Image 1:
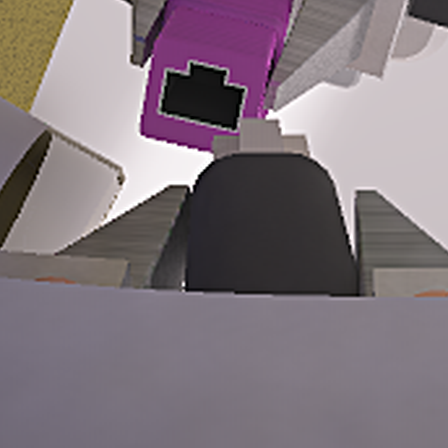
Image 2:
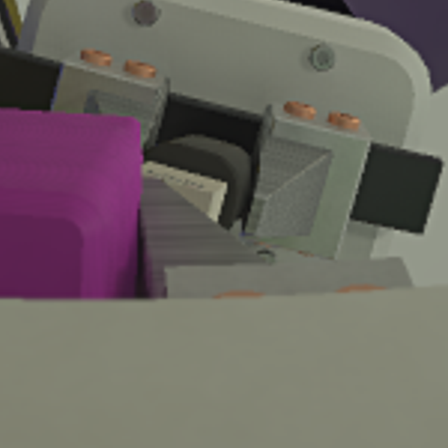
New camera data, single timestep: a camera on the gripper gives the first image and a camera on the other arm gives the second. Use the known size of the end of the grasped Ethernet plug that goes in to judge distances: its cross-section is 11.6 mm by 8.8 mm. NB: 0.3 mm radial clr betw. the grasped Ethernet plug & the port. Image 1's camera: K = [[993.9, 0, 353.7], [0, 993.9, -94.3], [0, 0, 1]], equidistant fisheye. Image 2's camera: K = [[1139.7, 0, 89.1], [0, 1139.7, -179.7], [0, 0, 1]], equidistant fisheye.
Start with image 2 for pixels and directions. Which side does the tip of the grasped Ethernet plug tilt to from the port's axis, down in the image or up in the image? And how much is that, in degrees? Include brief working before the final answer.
Tip at [166, 204]
30 mm back along its center line: [196, 185]
If it were straight, that would be at [176, 163]
The difference has a component of 21.2 px down in the image
At about 6.24 px/mm, that's 21.2 / 6.24 = 3.4 mm
Its tail end leans asin(3.4 / 30) = 7° that way, so its tip points up in the image
=> Up, 7°
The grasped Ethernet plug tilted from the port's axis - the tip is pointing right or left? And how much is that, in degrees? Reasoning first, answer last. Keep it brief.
Tip at [166, 204]
30 mm back along its center line: [196, 185]
If it were straight, that would be at [176, 163]
The difference has a component of 20.2 px right
At about 6.44 px/mm, that's 20.2 / 6.44 = 3.1 mm
Its tail end leans asin(3.1 / 30) = 6° that way, so its tip points left
=> Left, 6°
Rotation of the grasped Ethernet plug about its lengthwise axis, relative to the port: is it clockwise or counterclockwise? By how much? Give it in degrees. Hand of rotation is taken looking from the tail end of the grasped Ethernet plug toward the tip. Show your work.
Across its tip, its midline runs from [123, 192] to [208, 216]
Matched to the port, that would run from [122, 201] to [210, 207]
So it's rolled about 12° counterclockwise
=> Counterclockwise, 12°
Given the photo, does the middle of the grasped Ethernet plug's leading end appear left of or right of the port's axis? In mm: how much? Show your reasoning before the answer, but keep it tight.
Tip at [166, 204], port at [53, 192]
Gap along the axis ≈ 28.1 mm
Pushed straight in, it lands at [151, 260]
Its miss has a component of 98.2 px right
Scale that way ≈ 9.45 px/mm
Offset = 98.2 / 9.45 = 10.4 mm
=> Right, 10.4 mm
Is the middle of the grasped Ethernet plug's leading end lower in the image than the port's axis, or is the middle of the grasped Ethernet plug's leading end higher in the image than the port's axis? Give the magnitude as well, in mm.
Lower, 7.3 mm
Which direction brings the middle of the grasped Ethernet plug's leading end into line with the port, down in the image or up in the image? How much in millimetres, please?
Up, 7.3 mm
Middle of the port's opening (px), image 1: [201, 100]
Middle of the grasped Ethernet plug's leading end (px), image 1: [259, 158]
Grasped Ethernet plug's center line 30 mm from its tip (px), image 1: [269, 269]
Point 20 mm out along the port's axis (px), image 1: [179, 157]
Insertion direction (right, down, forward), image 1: [0.01, -0.21, 0.98]
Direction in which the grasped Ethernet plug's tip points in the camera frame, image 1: [-0.12, -0.12, 0.98]
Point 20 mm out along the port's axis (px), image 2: [78, 159]
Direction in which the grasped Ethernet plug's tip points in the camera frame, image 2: [-0.22, -0.23, -0.95]
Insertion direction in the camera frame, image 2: [-0.12, -0.12, -0.99]
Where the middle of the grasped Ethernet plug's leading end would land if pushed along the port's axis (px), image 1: [277, 76]
